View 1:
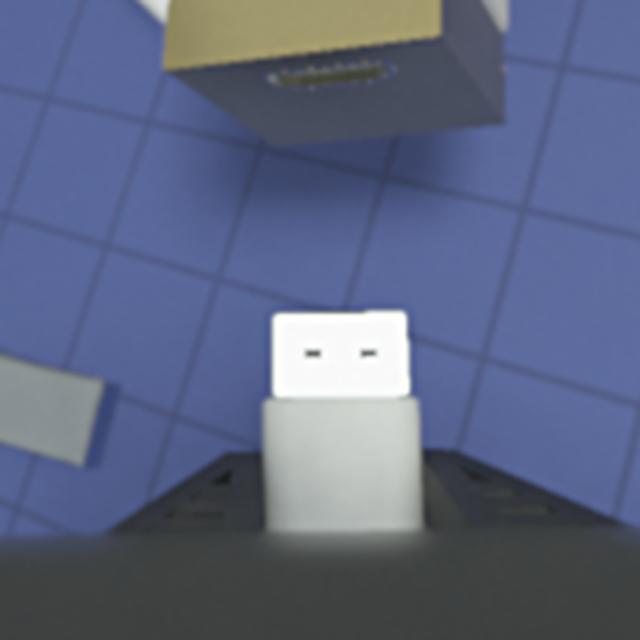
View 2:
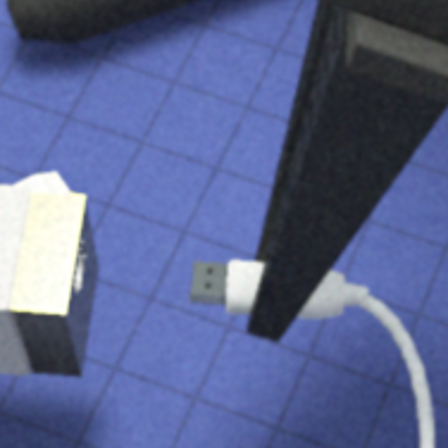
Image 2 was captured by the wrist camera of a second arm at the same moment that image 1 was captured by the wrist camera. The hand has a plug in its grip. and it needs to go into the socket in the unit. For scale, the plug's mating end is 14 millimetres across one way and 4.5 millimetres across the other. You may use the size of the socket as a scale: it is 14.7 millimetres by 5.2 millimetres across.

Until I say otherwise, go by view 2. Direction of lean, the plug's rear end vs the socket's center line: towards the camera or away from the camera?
away

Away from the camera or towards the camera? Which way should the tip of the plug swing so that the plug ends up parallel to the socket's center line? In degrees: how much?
2 degrees away

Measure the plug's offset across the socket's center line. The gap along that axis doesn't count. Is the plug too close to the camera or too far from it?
Too far

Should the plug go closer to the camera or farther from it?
Closer

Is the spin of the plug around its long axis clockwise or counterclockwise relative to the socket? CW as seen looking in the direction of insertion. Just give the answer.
clockwise

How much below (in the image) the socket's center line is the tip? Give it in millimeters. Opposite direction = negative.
2.0
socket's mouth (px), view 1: (331, 76)
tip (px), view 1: (338, 316)
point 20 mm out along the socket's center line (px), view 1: (328, 245)
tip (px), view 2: (191, 284)
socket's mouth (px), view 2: (80, 267)
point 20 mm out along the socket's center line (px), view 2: (160, 274)
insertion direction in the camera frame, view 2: [-1.00, -0.08, 0.00]
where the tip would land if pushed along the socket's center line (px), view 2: (81, 275)
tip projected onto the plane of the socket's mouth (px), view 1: (342, 87)

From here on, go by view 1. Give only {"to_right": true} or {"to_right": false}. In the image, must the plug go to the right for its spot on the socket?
{"to_right": false}

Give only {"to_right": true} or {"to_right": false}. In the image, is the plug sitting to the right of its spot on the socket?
{"to_right": true}
